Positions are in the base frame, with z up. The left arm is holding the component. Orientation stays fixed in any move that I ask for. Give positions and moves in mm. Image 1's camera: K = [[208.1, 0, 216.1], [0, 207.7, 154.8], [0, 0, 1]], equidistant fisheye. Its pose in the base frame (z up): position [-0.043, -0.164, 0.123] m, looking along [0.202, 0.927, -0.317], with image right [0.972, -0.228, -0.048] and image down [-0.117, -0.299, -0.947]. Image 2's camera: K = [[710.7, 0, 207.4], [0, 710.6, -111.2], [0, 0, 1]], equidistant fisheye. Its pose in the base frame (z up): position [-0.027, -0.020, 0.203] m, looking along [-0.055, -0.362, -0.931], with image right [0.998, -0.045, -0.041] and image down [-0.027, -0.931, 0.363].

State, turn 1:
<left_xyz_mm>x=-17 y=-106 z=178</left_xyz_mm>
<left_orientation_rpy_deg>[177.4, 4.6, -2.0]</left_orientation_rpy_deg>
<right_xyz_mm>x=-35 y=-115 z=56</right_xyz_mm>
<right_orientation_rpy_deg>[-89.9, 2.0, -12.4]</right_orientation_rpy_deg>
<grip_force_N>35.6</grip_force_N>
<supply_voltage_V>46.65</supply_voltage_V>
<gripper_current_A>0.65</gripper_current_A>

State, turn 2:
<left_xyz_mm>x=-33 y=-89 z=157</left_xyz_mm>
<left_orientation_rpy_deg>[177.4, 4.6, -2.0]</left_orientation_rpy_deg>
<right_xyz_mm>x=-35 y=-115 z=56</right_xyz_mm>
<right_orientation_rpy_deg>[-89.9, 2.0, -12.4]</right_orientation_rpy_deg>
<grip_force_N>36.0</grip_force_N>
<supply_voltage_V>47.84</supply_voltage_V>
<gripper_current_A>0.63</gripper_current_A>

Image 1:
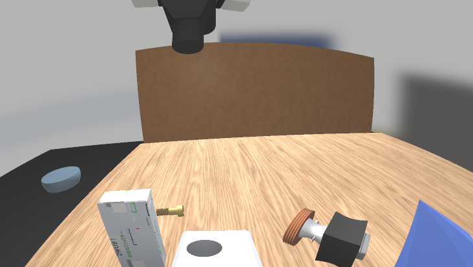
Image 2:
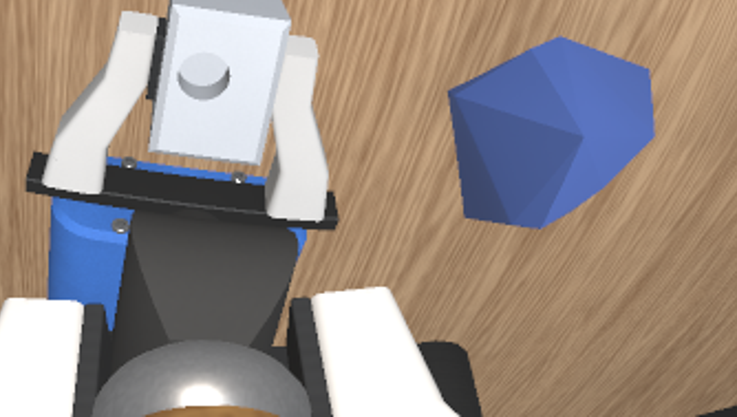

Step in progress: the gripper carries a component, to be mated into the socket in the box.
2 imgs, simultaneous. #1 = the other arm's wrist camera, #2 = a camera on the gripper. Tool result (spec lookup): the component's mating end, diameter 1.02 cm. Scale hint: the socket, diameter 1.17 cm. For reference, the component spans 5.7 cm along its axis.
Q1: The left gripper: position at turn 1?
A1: x=-17 y=-106 z=178
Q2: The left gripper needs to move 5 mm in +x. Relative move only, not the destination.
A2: x=5 y=0 z=0
